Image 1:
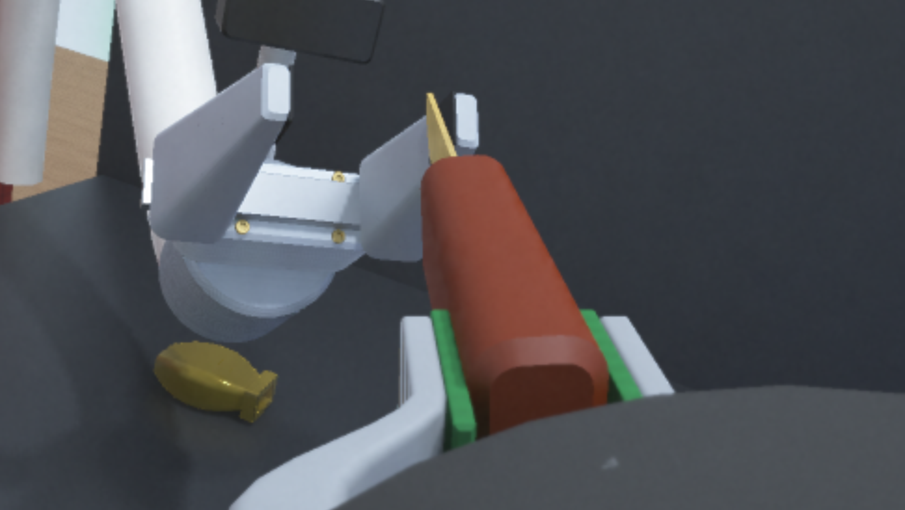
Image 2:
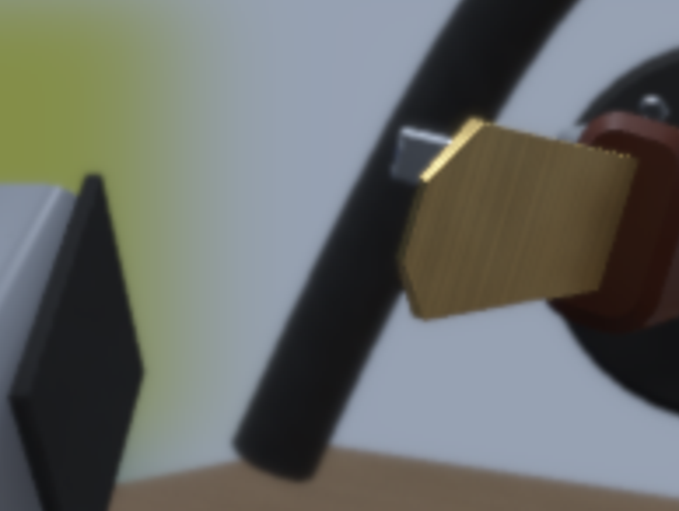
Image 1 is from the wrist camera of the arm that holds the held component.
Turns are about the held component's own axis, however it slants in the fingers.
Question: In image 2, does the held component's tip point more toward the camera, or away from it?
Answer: Toward

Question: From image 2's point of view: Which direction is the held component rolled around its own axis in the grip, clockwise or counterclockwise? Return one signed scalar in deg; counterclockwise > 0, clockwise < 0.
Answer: -4

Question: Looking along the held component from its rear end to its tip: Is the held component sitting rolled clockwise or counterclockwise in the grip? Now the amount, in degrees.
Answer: 4° counterclockwise

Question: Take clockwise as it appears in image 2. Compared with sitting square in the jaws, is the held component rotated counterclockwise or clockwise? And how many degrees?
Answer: 4° clockwise
